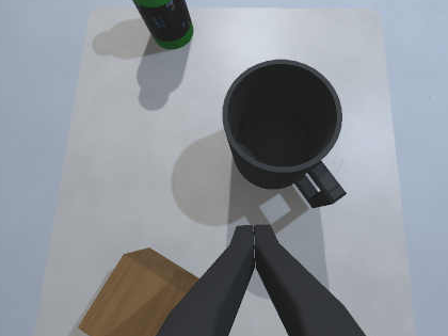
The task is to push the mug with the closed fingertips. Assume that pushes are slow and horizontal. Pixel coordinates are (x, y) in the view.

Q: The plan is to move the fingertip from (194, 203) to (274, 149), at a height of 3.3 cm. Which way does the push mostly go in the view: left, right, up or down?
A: right

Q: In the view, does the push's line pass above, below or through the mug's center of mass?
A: Through it

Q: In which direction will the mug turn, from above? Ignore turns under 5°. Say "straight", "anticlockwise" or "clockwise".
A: straight
